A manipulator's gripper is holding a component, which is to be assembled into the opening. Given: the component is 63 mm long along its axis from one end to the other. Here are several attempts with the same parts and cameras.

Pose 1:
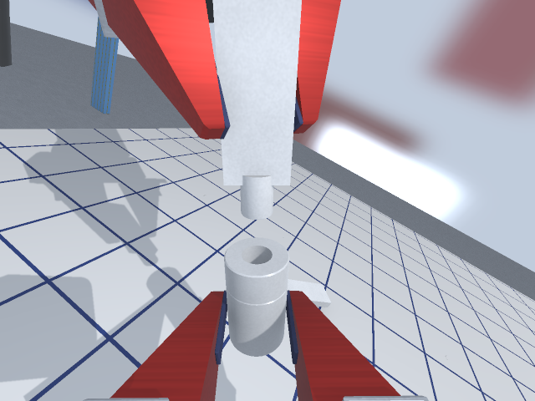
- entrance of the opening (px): [256, 254]
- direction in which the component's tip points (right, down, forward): [-0.01, 0.91, 0.41]

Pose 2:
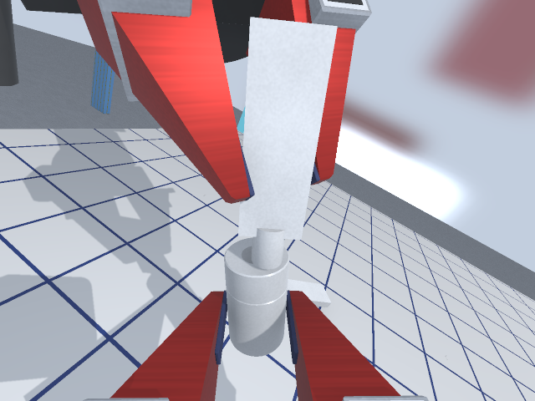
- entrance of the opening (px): [256, 254]
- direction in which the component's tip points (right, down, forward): [-0.08, 0.92, 0.37]

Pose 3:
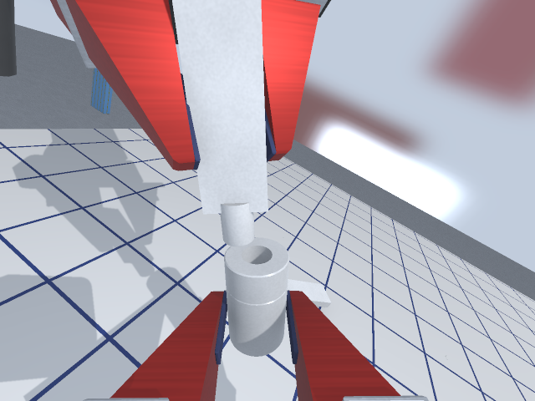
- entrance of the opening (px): [256, 254]
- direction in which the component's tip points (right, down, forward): [0.04, 0.93, 0.37]

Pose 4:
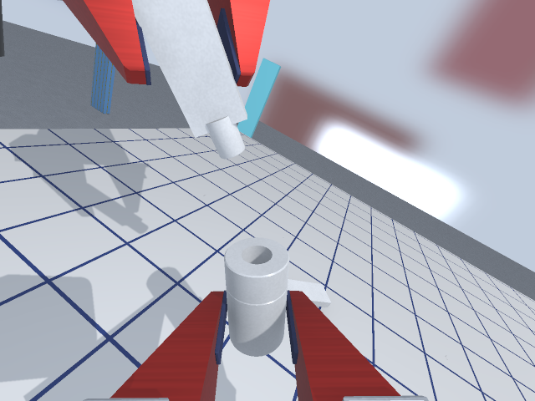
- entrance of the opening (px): [256, 254]
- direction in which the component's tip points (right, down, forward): [0.32, 0.78, 0.54]

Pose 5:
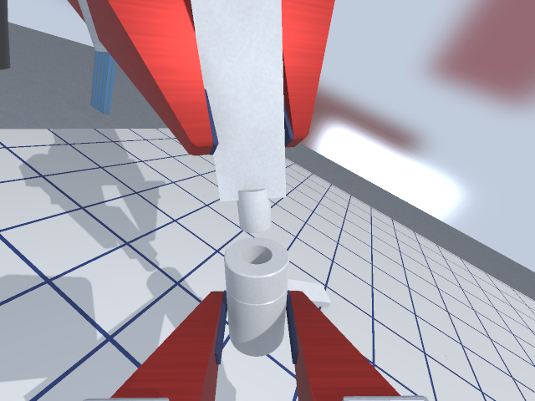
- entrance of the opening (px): [256, 254]
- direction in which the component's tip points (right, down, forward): [0.07, 0.91, 0.41]

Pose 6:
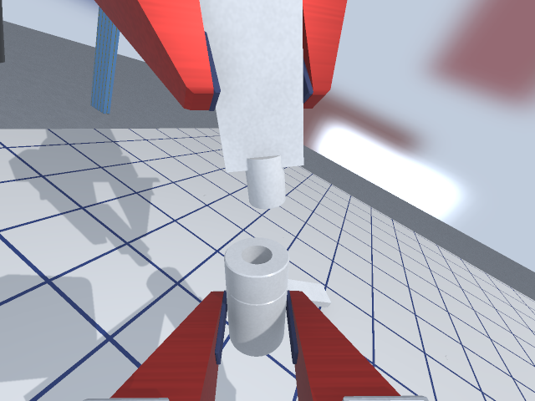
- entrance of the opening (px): [256, 254]
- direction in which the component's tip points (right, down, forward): [0.09, 0.88, 0.46]

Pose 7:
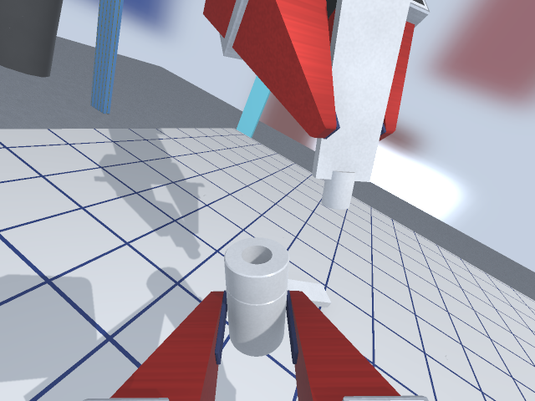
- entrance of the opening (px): [256, 254]
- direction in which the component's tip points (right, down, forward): [-0.07, 0.94, 0.32]
